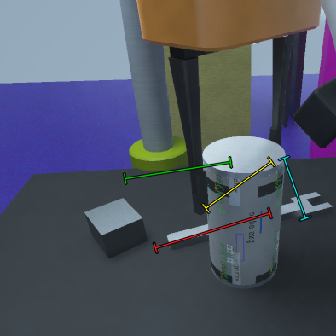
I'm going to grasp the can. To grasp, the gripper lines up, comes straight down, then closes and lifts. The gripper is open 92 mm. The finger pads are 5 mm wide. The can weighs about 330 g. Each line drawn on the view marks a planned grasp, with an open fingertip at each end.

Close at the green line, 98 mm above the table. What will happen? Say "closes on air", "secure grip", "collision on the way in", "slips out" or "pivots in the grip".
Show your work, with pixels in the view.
Open fingertips: (125, 178) and (230, 162)
Way in: a finger hits the can at (238, 137).
Answer: collision on the way in
